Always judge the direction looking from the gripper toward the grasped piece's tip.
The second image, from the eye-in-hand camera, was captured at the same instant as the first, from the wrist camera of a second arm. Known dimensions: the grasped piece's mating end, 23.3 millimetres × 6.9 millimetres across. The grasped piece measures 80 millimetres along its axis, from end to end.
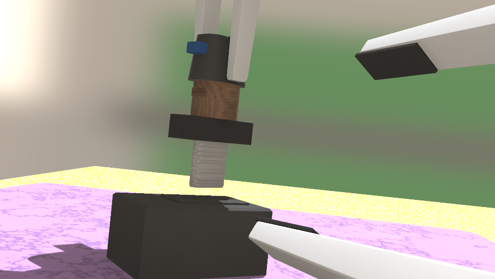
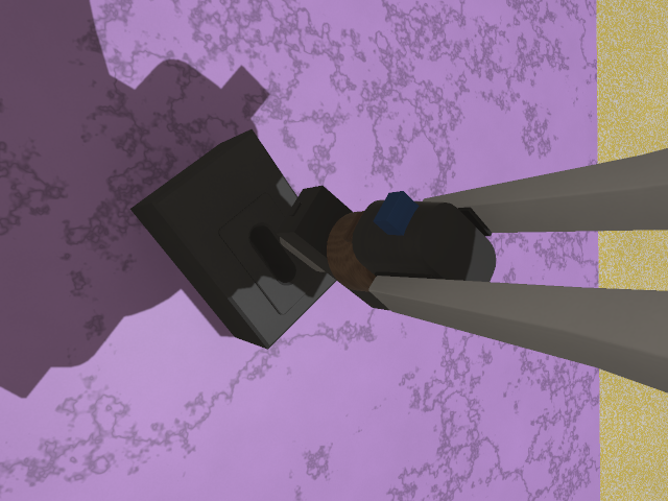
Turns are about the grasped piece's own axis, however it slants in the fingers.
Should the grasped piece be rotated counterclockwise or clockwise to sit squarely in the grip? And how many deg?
clockwise, 4 degrees
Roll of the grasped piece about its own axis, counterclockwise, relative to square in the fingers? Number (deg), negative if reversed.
4
